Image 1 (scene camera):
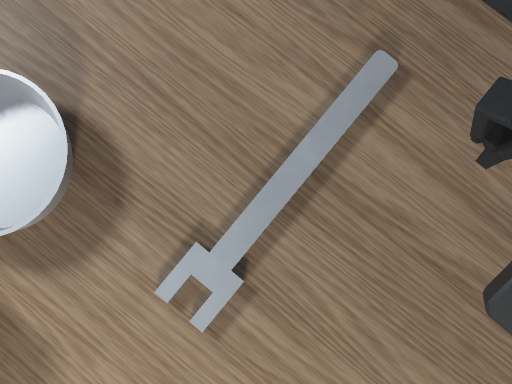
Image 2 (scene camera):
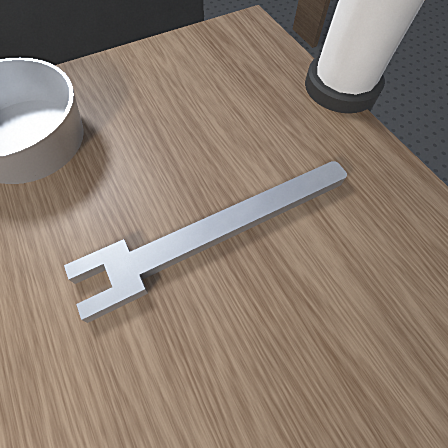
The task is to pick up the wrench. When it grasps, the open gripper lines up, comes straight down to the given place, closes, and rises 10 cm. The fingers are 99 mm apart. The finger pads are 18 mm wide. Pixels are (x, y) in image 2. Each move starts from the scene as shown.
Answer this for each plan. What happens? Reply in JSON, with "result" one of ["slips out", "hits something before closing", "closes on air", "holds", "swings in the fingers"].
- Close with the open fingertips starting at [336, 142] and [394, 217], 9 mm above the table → {"result": "closes on air"}
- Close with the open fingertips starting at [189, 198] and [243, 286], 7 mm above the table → {"result": "holds"}
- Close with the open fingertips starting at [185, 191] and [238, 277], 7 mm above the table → {"result": "holds"}
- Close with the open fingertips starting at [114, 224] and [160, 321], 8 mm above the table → {"result": "swings in the fingers"}
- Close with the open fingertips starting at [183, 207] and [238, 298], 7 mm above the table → {"result": "holds"}
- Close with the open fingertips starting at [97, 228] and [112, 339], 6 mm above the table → {"result": "swings in the fingers"}
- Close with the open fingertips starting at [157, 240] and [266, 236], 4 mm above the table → {"result": "hits something before closing"}
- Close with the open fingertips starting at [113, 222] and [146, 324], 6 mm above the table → {"result": "swings in the fingers"}
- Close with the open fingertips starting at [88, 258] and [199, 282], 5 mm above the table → {"result": "hits something before closing"}
